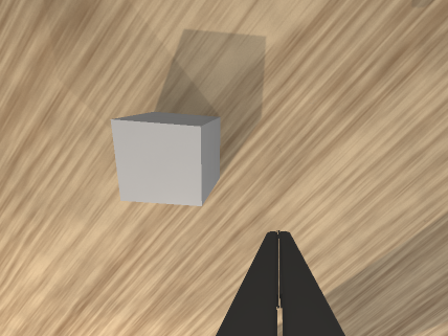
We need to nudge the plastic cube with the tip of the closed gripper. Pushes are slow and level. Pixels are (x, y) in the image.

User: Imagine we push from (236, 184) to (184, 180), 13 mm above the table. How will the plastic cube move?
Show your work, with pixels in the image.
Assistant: In the image, it goes mostly left.
The center of mass is at (175, 154). Projected to the push's height, it's at (182, 150).
The push's line passes below the center of mass.
Pushing left, below the center of mass, turns it clockwise.
Answer: It slides, and turns clockwise by about 45° (seen from above).
